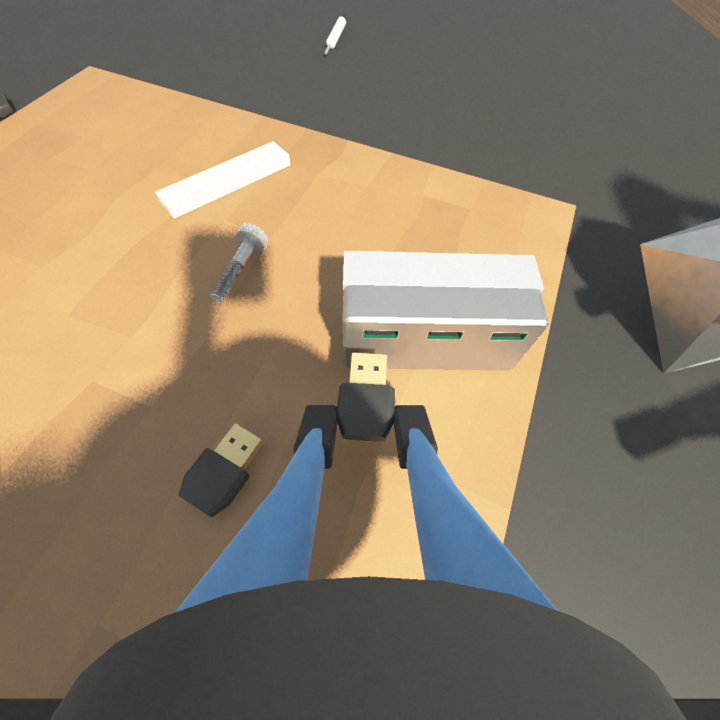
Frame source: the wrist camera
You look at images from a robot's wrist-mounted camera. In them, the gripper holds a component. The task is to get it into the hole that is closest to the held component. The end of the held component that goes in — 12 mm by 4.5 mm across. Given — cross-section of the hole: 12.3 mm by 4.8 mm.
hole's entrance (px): (380, 334)
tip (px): (369, 356)
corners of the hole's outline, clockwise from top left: (363, 330), (398, 331), (397, 338), (363, 337)
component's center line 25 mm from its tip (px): (364, 425)
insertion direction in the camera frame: [0.00, -0.88, 0.47]
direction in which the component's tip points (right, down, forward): [0.07, -0.89, 0.46]
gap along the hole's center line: 7.2 mm
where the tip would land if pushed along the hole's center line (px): (369, 339)
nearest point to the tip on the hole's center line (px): (381, 352)

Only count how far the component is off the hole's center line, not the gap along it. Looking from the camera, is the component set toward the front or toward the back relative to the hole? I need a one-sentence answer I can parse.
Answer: It is set toward the back.

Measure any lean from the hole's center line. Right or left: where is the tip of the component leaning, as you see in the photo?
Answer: right

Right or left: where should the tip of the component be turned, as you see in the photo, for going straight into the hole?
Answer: left
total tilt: 4°
